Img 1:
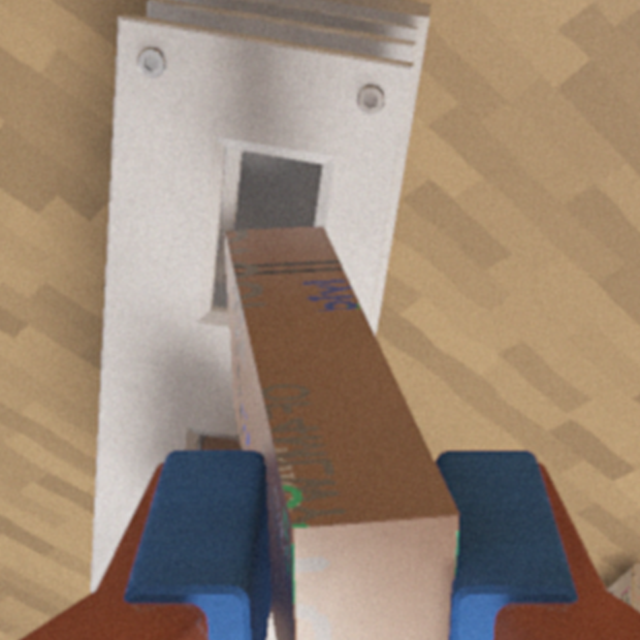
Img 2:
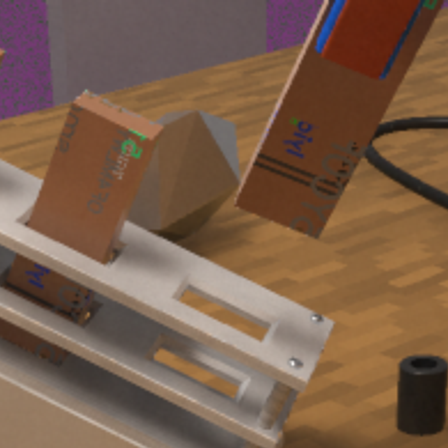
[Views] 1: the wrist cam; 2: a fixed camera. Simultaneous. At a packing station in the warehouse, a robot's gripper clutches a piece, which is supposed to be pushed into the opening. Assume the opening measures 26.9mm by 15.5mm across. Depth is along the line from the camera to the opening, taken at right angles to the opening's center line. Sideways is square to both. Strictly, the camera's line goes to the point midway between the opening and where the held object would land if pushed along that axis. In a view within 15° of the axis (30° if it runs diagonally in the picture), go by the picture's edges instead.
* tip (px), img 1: x=277, y=317
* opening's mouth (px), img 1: x=263, y=242
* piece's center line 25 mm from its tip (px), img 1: x=299, y=393
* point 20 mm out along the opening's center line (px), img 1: x=246, y=282
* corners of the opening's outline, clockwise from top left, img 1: x=223, y=150, x=322, y=166, x=300, y=328, x=208, y=313
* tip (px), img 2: x=279, y=209
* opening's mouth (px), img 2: x=226, y=308
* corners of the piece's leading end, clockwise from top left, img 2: x=241, y=179, x=324, y=212, x=317, y=239, x=233, y=206
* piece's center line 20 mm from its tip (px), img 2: x=308, y=150
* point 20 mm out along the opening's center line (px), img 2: x=255, y=249
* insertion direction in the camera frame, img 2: [-0.32, 0.74, 0.59]
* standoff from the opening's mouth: 35.9 mm
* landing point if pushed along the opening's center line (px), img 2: x=226, y=319
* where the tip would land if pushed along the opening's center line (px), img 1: x=302, y=240
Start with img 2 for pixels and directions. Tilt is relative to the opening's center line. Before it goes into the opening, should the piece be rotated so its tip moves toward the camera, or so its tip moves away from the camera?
It should be rotated so its tip moves toward the camera.
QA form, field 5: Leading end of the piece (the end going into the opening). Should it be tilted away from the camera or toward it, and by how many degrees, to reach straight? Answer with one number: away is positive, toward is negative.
-13°
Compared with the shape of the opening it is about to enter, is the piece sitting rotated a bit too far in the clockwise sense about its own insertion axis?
No
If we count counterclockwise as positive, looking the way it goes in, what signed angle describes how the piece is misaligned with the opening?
9°
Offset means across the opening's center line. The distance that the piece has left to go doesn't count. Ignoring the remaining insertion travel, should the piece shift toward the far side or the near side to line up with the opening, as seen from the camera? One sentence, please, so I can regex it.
It should shift toward the far side.
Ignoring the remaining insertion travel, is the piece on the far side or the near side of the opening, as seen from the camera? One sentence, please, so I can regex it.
It is on the near side.
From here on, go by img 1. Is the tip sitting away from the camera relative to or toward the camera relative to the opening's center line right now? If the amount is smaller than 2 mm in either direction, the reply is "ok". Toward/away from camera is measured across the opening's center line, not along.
toward
